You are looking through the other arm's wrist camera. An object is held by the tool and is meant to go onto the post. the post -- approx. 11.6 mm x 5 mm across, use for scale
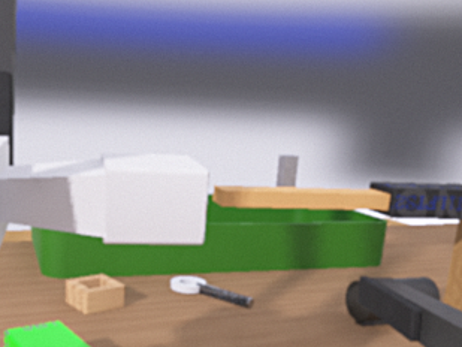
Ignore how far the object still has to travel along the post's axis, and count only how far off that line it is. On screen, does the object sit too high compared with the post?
No
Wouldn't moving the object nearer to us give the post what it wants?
No
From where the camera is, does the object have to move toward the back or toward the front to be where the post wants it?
back
